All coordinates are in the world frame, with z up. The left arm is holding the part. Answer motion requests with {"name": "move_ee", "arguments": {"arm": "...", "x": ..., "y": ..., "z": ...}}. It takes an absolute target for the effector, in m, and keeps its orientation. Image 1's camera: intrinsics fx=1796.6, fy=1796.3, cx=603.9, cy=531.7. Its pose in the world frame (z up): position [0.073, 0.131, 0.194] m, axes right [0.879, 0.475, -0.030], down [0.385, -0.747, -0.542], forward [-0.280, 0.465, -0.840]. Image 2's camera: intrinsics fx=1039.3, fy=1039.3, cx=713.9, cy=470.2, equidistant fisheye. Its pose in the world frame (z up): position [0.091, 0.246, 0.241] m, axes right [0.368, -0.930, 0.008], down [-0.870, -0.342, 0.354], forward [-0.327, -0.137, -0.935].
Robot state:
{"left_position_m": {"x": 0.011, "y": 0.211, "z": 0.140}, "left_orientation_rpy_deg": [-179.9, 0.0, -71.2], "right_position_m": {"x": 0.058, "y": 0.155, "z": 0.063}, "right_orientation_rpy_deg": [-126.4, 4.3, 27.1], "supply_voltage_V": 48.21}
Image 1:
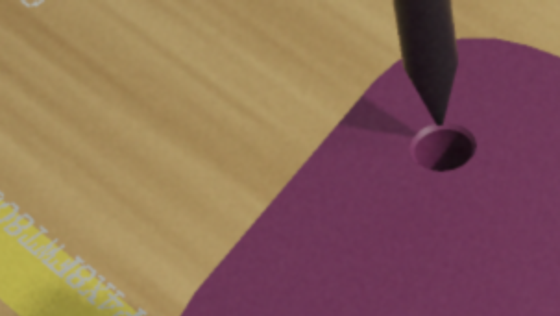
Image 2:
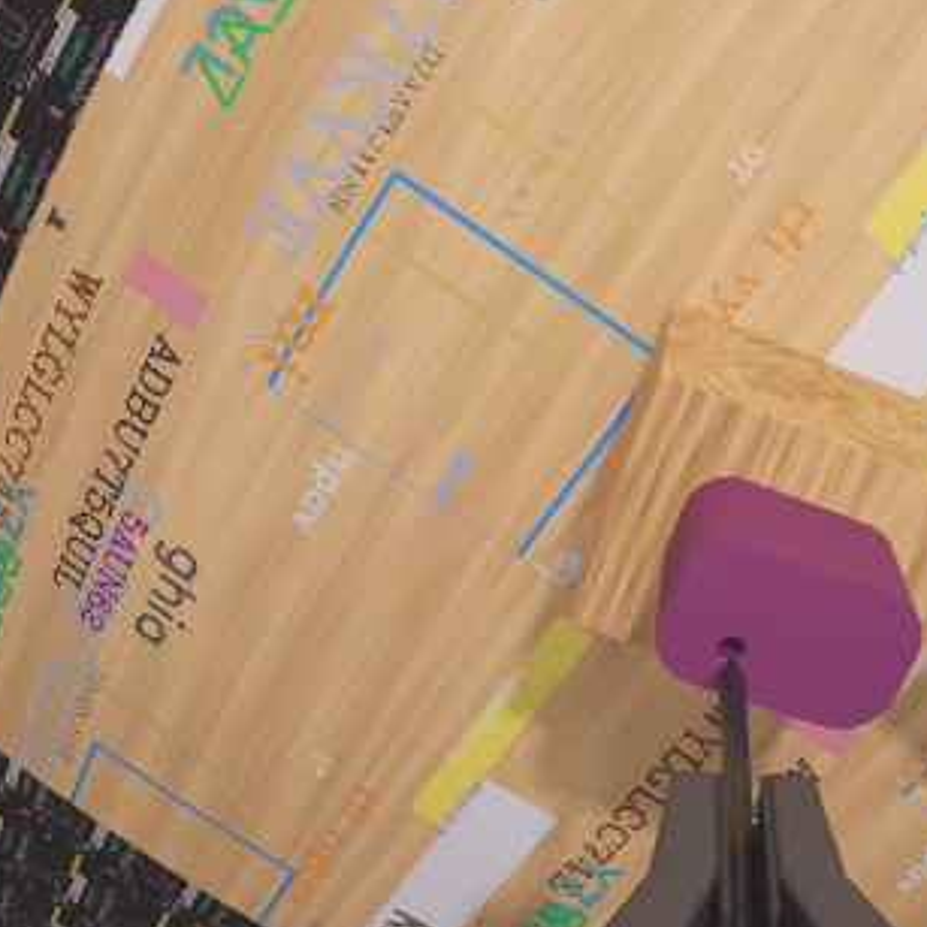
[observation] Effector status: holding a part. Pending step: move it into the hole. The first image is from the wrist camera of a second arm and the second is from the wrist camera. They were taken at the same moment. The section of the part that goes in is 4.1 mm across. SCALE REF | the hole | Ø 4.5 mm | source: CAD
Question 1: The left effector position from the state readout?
{"x": 0.011, "y": 0.211, "z": 0.140}

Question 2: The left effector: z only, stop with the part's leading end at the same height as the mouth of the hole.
{"name": "move_ee", "arguments": {"arm": "left", "x": 0.011, "y": 0.211, "z": 0.138}}

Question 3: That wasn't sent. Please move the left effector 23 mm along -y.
{"name": "move_ee", "arguments": {"arm": "left", "x": 0.011, "y": 0.188, "z": 0.140}}
